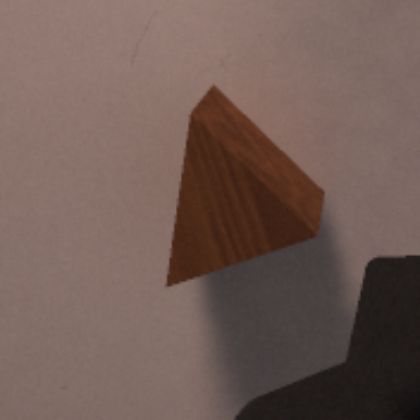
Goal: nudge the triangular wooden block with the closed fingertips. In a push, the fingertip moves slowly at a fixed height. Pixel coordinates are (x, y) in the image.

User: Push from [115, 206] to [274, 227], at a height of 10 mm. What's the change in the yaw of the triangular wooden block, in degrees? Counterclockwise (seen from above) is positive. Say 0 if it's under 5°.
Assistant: 64
